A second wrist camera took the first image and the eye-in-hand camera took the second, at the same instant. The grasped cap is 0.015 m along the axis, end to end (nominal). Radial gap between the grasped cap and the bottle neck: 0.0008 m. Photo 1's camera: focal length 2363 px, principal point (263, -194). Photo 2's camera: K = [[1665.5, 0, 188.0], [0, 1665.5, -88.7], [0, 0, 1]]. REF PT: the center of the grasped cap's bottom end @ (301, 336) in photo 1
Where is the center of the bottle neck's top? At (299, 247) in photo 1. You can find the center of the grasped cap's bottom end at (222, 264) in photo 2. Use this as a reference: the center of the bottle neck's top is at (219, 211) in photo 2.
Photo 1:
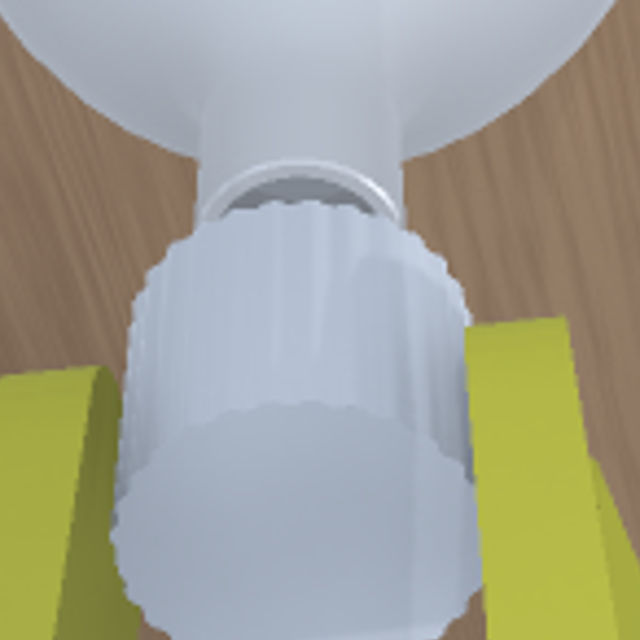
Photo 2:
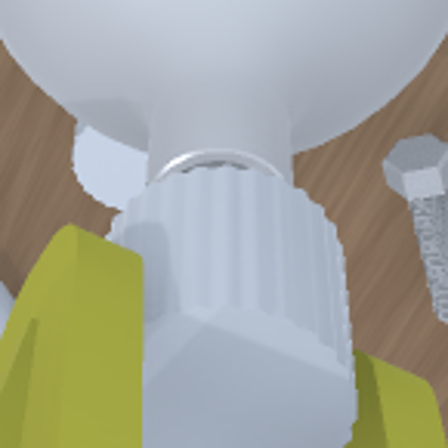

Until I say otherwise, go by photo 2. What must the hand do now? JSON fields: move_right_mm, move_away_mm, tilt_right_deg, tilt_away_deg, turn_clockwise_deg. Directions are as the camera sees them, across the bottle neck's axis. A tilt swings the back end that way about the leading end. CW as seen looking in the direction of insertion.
{"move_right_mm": -0.2, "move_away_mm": 0.4, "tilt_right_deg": 0, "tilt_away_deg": 0, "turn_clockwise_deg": 0}
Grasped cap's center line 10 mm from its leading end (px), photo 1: (301, 471)
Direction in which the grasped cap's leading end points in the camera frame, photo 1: [0.01, -0.47, 0.88]
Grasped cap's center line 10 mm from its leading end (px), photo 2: (221, 359)
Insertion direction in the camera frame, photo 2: [0.02, -0.46, 0.89]
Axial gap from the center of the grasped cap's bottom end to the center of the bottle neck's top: 7 mm
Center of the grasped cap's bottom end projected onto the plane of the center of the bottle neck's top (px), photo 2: (222, 207)
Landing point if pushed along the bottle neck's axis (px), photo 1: (301, 254)
